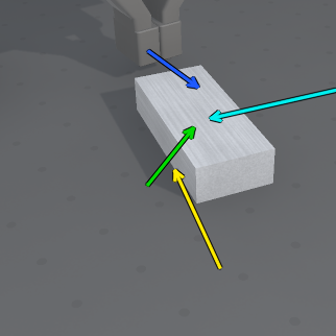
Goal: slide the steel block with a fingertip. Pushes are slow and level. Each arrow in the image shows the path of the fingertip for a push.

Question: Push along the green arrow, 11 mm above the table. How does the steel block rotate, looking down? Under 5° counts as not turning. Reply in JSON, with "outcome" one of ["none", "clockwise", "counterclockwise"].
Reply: {"outcome": "counterclockwise"}
